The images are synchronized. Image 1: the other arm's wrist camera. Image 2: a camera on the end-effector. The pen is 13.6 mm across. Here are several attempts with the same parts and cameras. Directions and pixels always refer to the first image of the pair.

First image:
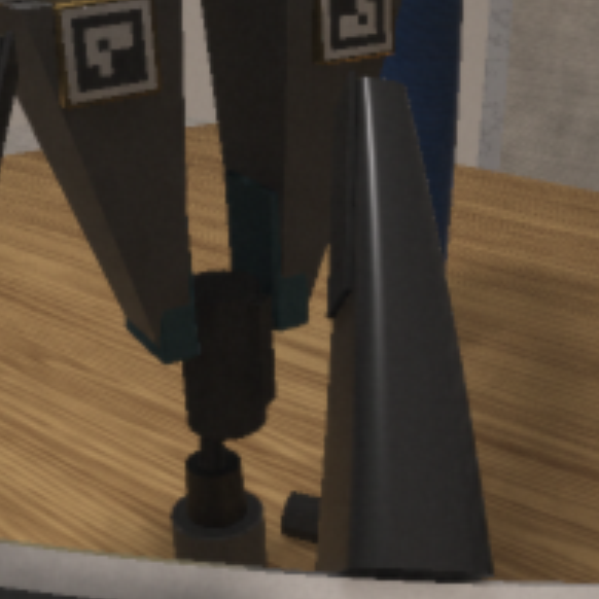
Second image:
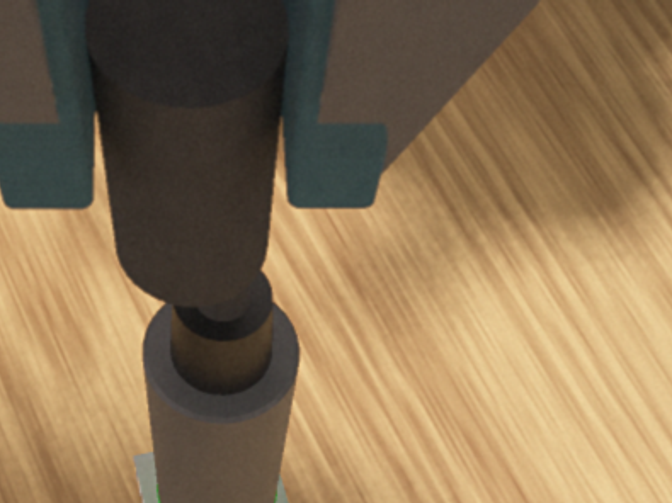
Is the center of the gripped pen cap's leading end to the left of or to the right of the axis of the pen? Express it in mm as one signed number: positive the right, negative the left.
4
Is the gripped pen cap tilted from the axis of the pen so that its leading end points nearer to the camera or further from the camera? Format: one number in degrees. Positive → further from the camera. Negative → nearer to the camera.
0
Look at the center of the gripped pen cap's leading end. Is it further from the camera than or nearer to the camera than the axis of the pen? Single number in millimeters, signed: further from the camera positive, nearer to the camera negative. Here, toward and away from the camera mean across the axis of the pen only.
1
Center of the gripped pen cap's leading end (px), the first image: (227, 420)
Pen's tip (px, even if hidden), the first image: (210, 427)

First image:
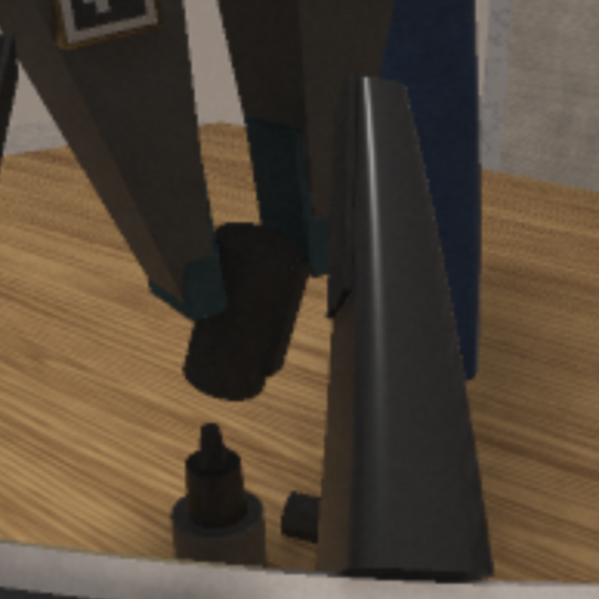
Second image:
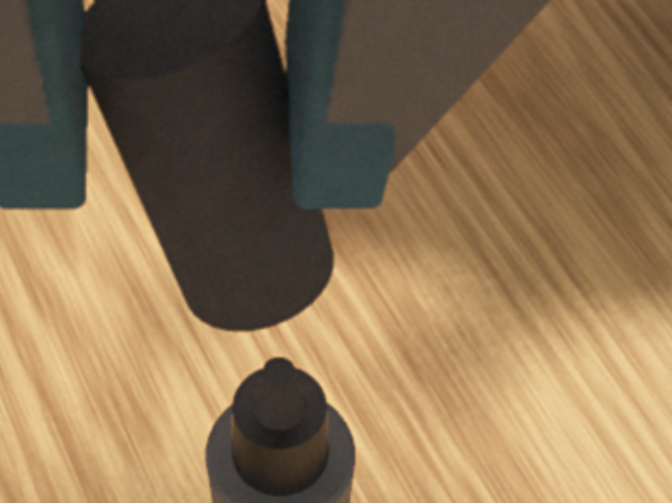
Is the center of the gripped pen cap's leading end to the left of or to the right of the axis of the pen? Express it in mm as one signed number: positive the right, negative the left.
4
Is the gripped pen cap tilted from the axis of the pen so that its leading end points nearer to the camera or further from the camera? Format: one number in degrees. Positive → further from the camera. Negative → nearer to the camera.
4
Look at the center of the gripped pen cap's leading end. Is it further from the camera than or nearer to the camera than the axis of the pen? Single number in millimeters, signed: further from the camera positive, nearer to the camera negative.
-3
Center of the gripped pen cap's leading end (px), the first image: (223, 378)
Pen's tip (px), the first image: (210, 427)
